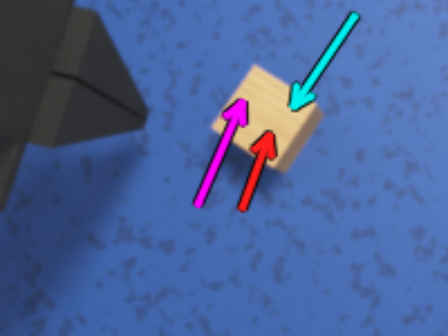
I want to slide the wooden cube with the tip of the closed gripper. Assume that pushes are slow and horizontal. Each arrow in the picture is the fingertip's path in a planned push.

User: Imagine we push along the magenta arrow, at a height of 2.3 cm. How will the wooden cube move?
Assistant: It slides, and turns clockwise by about 45° (seen from above).
